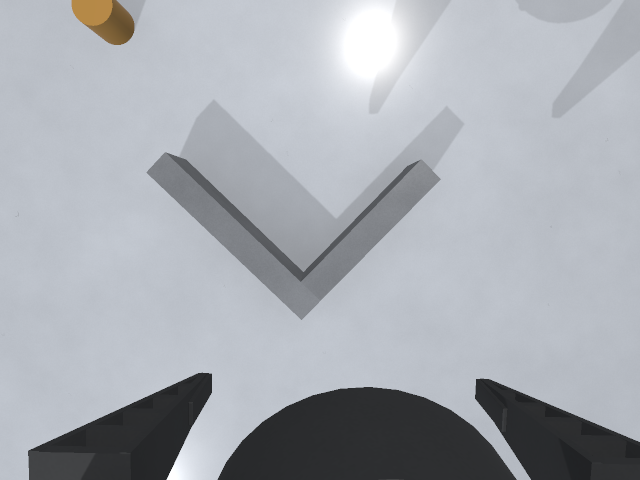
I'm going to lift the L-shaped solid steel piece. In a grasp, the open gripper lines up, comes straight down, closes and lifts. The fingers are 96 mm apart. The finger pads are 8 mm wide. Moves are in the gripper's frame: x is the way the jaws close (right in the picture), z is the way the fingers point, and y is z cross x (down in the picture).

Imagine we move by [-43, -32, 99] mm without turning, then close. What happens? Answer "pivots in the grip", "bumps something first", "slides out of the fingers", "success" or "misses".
bumps something first
